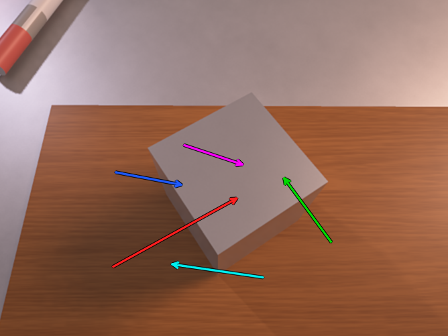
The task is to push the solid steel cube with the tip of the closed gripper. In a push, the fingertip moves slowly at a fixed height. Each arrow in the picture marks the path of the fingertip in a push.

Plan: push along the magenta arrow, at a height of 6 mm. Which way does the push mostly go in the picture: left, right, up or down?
right

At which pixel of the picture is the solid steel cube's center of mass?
(233, 189)

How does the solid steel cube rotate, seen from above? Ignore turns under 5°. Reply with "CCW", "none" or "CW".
CW
